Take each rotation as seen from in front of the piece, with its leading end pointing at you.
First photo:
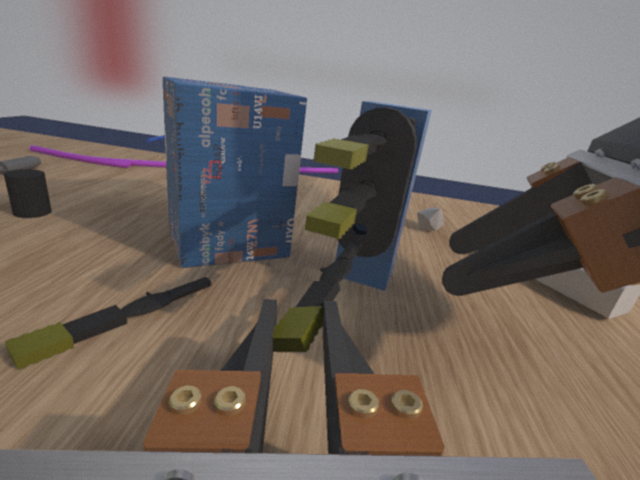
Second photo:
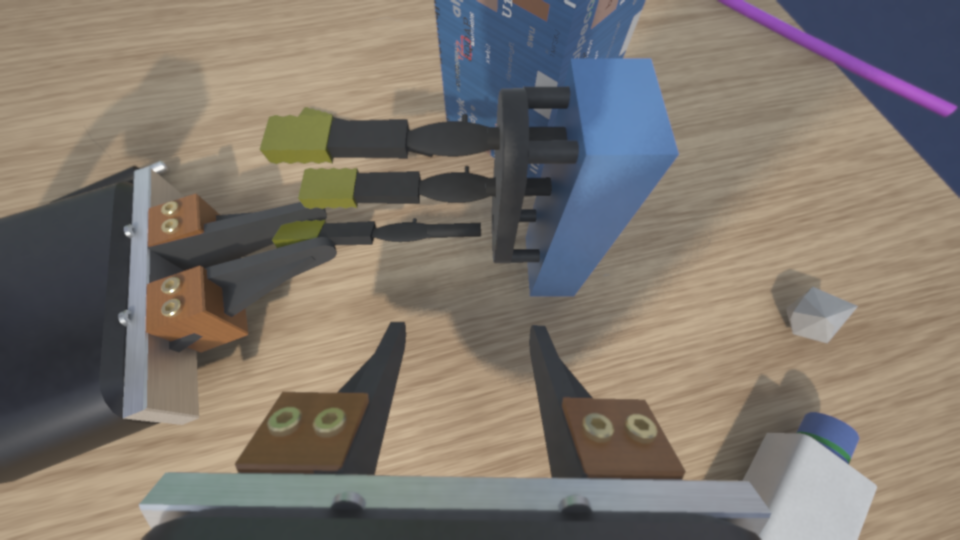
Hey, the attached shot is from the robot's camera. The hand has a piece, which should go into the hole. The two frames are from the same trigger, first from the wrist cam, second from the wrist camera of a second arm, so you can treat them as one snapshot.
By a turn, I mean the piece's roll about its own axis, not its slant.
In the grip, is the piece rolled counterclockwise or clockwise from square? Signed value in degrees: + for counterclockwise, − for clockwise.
-18
